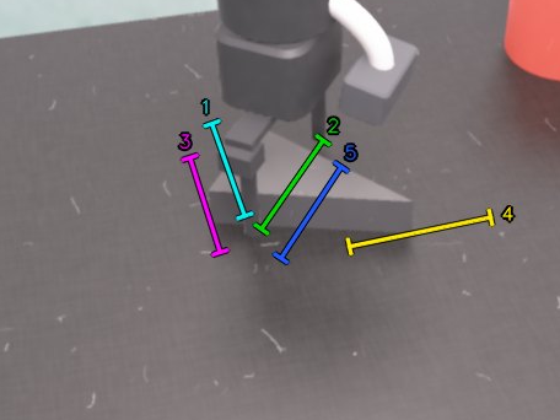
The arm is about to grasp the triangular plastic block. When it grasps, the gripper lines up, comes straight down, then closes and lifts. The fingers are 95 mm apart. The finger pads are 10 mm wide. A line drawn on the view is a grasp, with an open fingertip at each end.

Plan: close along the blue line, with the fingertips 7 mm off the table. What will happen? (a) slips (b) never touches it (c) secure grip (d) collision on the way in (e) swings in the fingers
c
